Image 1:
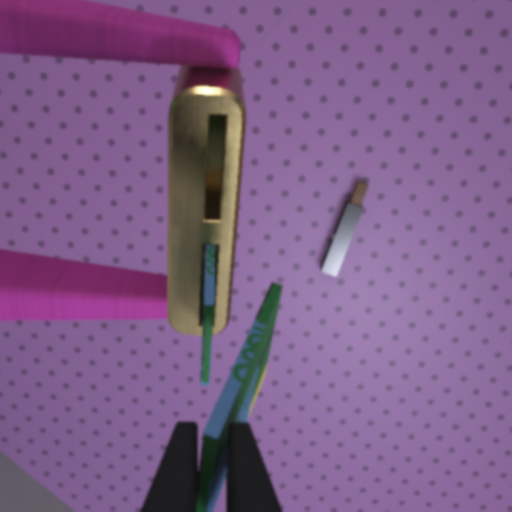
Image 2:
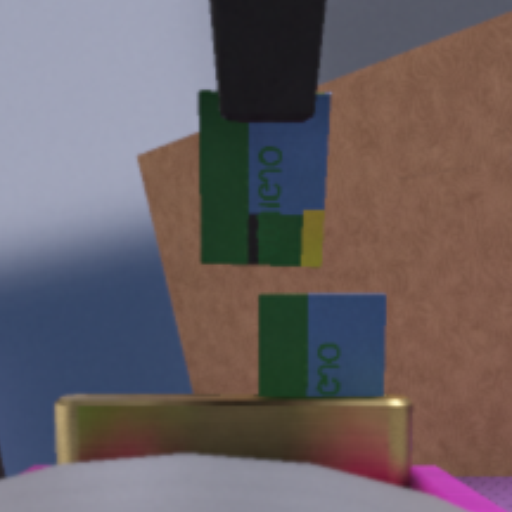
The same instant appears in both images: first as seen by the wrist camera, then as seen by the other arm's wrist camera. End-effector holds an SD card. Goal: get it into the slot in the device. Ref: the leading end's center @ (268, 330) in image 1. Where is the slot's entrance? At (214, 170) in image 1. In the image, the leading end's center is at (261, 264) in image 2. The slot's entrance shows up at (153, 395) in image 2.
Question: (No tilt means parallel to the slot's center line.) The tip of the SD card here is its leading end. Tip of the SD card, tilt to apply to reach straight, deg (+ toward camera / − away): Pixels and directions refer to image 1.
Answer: 2°

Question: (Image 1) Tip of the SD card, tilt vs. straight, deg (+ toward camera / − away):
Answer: -2°

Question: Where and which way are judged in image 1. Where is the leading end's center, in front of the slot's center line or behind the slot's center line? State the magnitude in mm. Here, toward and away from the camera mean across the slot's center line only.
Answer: Behind, 22.0 mm

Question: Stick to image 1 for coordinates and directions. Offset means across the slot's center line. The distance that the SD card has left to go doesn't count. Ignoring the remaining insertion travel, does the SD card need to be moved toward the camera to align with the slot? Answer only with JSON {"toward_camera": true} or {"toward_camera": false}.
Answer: {"toward_camera": true}

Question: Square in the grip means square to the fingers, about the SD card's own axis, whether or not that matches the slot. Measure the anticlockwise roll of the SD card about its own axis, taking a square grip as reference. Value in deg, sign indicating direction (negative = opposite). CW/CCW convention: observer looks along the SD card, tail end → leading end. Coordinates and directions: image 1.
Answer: -5

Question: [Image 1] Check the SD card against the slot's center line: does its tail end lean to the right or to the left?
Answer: Left

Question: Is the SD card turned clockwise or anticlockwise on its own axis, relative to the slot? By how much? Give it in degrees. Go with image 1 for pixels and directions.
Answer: Clockwise, 3 deg

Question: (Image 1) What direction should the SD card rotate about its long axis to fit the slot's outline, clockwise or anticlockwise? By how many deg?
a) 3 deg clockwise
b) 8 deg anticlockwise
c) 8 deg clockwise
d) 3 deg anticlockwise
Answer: d
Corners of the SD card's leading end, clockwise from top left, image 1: (272, 281), (283, 284), (265, 374), (255, 371)
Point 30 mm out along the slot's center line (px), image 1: (213, 254)
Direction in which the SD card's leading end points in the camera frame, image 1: [0.36, -0.43, 0.83]
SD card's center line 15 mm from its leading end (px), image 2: (262, 187)
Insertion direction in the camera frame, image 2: [0.00, 0.98, 0.19]
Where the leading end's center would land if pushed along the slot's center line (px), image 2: (261, 391)
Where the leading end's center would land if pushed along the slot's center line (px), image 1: (259, 251)
